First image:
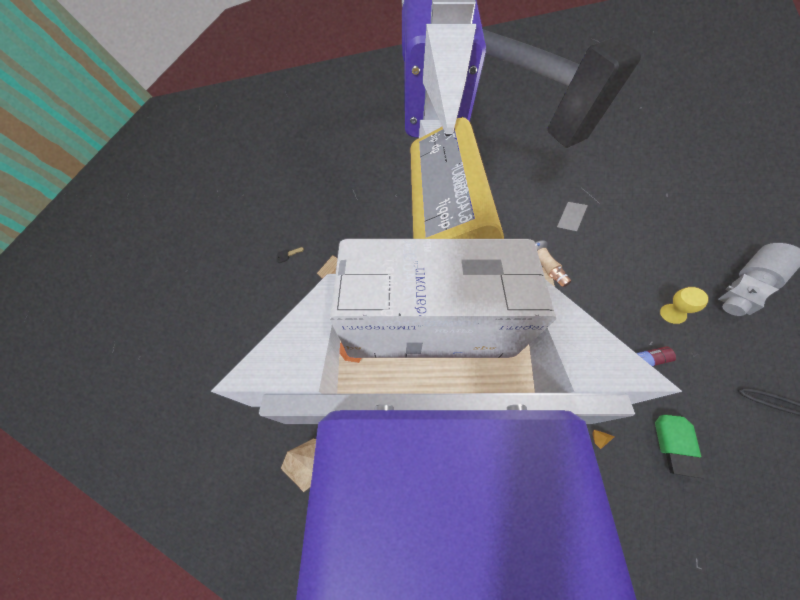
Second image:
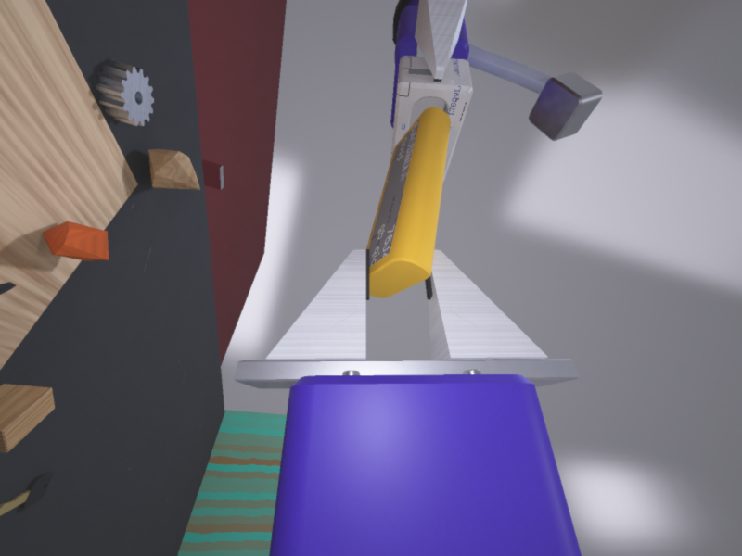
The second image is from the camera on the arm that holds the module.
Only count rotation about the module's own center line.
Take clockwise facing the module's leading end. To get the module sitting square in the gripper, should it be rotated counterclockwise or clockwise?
Clockwise

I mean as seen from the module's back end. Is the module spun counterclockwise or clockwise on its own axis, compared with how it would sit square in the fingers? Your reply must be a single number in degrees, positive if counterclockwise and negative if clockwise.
-29

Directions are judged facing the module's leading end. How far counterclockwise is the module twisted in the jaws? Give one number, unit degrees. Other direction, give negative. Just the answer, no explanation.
29

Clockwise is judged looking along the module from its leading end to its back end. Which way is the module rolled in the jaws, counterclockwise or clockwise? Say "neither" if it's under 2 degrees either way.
Counterclockwise
